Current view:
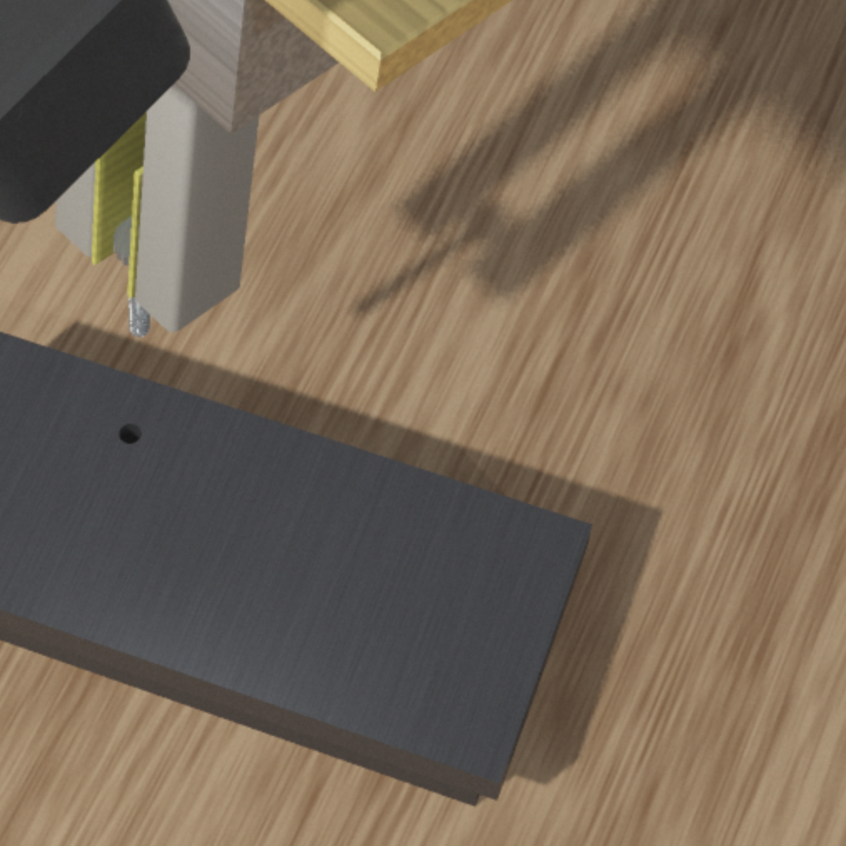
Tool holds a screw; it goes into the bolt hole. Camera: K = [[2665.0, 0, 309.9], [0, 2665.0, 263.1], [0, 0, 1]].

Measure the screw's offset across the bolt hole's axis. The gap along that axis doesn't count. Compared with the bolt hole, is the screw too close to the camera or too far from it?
Too far

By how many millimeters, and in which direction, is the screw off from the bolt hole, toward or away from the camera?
1.9 mm away from the camera

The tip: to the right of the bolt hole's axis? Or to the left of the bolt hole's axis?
Right

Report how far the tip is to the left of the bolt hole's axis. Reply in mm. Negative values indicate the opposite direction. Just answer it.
-3.2

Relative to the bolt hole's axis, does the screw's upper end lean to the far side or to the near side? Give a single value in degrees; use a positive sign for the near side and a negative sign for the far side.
4

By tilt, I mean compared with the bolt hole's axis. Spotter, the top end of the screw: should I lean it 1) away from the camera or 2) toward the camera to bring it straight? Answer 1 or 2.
1
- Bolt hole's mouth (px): [130, 433]
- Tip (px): [139, 328]
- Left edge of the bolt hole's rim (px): [118, 435]
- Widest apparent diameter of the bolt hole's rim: 23 px
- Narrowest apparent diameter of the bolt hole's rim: 20 px
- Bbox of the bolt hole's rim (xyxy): [118, 423, 141, 443]
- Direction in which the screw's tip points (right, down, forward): [-0.05, 0.49, 0.87]
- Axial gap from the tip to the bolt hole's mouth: 27.1 mm
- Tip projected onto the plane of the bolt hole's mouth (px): [149, 420]
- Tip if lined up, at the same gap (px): [118, 342]
